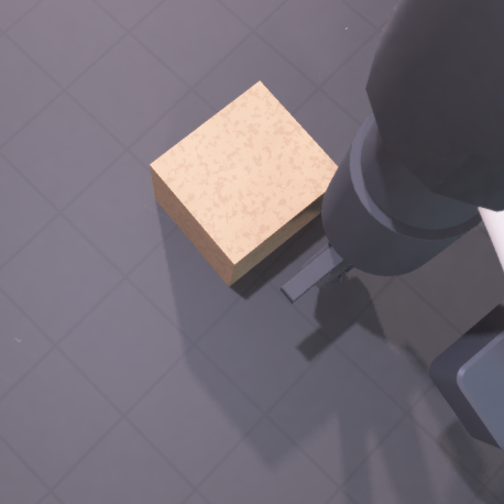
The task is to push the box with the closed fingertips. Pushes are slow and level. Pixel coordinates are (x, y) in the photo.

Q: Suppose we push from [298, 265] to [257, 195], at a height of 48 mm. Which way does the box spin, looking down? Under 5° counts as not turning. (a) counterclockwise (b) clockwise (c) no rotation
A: c

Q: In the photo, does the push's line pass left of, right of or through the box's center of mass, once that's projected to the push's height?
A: Through it

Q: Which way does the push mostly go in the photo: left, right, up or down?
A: up
